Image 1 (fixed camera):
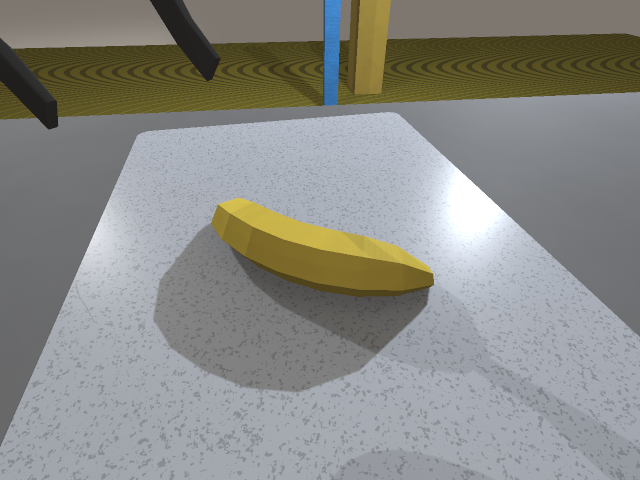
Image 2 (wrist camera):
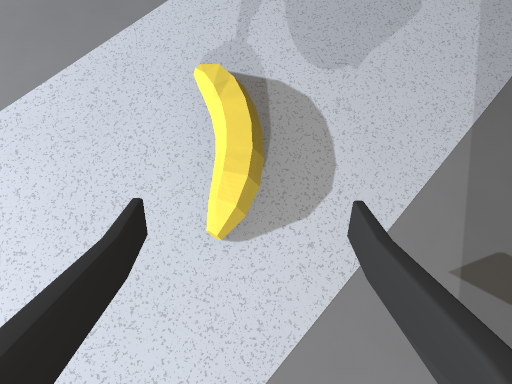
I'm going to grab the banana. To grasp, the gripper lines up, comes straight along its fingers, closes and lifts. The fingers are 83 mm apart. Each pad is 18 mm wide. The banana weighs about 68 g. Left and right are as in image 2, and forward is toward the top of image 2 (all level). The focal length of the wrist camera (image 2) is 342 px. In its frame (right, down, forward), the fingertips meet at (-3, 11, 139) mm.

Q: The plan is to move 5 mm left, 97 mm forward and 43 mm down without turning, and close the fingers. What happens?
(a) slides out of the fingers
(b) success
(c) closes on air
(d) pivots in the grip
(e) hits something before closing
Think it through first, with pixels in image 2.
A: Open fingertips: (175, 91) and (307, 94)
Their height above the table: 40 mm
Way in: clear.
Between the pads: nothing. They close 7 mm to the side of it.
Answer: c
